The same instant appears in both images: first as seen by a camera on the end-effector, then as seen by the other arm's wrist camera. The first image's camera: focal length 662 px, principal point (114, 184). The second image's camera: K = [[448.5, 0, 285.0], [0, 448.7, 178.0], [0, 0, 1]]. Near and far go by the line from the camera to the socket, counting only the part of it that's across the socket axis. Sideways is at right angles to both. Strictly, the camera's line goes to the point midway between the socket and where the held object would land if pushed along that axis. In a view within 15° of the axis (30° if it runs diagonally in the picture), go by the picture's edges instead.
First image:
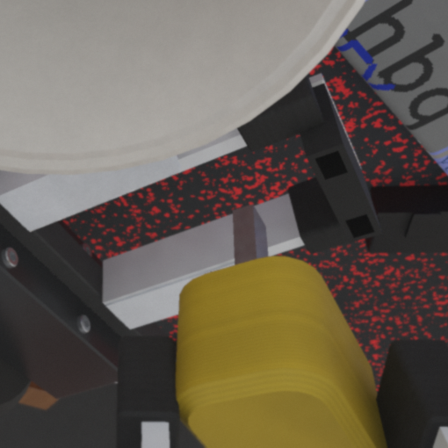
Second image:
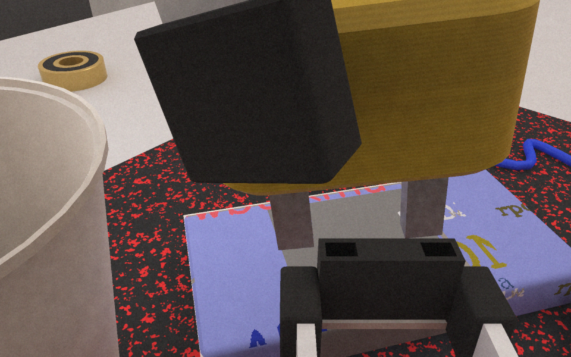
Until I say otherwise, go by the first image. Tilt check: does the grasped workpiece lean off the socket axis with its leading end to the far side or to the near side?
far side
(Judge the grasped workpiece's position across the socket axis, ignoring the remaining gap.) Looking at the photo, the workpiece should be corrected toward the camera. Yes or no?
No
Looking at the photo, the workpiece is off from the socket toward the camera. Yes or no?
Yes
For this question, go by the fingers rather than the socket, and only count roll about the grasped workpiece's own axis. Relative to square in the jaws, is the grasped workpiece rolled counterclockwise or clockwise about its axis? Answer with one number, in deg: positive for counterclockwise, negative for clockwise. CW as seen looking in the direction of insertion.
29
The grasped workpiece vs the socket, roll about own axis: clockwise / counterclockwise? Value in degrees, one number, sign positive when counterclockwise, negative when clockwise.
1
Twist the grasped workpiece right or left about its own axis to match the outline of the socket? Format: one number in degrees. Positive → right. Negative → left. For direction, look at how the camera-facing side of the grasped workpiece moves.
1
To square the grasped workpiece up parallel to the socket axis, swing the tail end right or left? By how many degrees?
3° right
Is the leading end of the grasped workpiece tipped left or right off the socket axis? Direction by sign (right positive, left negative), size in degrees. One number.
3
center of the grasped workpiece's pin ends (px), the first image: (271, 253)
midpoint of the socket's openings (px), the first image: (346, 197)
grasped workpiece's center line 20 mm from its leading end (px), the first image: (279, 338)
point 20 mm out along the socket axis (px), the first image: (368, 273)
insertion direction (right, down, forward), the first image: [0.02, -0.73, 0.69]
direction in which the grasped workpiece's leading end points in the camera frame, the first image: [0.11, -0.66, 0.74]
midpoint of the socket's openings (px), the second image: (389, 249)
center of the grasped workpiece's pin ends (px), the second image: (357, 237)
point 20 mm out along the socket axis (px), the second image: (402, 174)
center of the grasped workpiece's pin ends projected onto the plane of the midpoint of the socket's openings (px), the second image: (350, 302)
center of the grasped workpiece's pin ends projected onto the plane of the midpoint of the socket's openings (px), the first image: (260, 190)
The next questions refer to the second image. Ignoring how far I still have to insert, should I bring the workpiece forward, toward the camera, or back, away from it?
I should bring it back.
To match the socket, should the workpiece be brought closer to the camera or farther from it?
Farther
